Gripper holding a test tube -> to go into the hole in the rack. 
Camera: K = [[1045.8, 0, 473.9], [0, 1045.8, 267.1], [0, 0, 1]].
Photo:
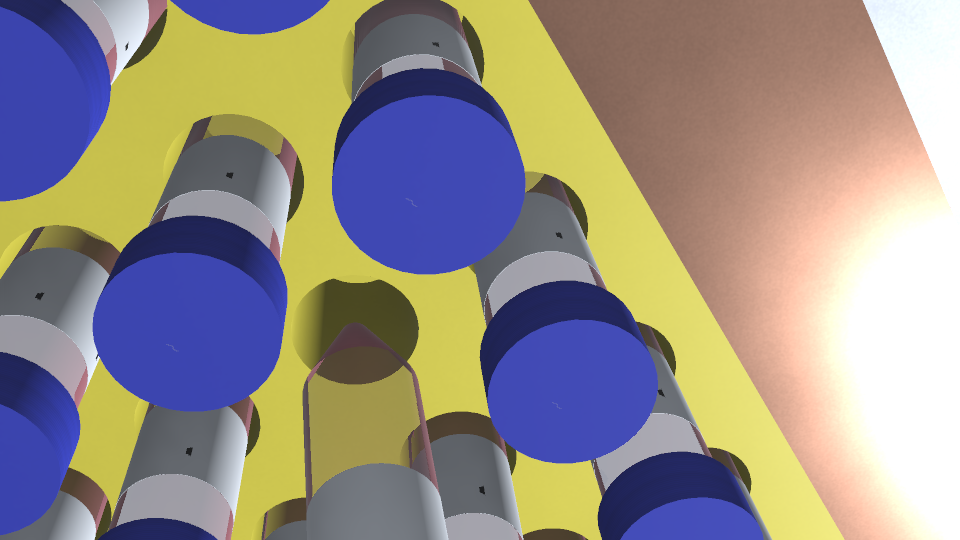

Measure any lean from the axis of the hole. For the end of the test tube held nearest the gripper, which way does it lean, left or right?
right
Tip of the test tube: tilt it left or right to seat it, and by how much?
Right by 4°
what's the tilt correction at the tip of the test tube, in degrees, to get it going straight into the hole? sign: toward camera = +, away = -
-4°
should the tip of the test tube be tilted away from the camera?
yes
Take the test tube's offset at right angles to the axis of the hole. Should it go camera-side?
No.
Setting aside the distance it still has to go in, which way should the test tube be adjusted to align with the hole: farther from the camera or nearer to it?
Farther
